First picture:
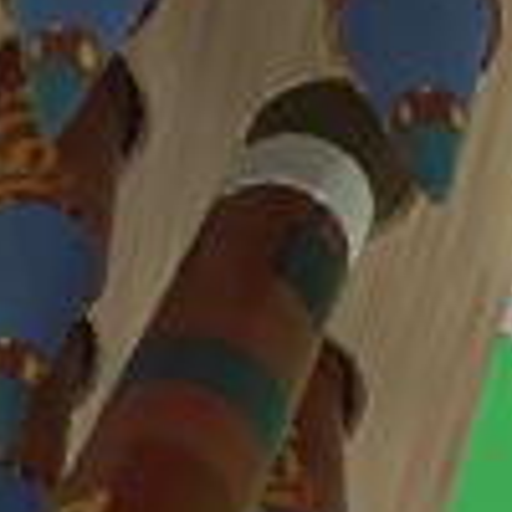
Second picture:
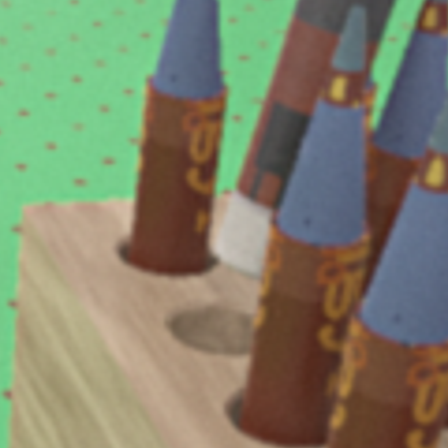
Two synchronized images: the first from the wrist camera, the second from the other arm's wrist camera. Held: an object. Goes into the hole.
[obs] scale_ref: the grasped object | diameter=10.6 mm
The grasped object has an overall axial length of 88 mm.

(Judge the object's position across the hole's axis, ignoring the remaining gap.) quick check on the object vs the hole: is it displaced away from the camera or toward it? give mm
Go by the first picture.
toward the camera, 1.6 mm

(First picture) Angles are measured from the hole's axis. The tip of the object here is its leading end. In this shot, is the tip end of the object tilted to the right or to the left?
It's tilted to the right.

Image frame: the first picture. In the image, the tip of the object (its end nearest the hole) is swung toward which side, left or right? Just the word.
right

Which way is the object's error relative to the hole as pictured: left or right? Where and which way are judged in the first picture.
Left
